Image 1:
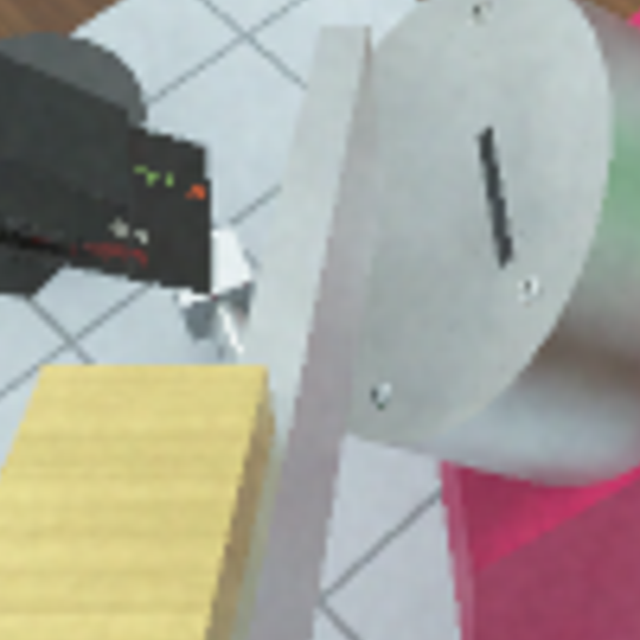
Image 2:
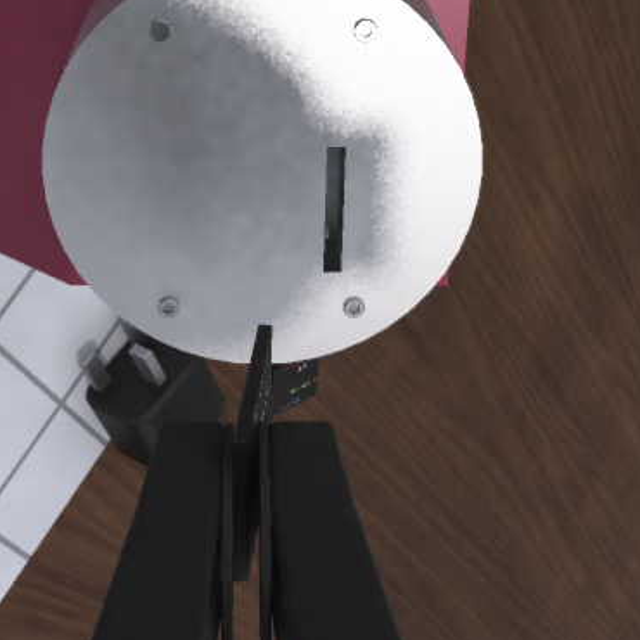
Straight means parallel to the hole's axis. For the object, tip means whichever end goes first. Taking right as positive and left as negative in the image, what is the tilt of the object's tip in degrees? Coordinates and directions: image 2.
7°

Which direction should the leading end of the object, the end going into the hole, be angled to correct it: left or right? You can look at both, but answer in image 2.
left

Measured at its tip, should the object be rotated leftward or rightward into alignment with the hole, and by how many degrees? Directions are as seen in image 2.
Leftward, 7°

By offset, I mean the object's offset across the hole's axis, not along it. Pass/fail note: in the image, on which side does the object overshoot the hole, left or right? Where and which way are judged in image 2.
Left

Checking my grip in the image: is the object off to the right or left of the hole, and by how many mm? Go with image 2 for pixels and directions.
Left, 14.3 mm

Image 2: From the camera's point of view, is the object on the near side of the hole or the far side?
The far side.
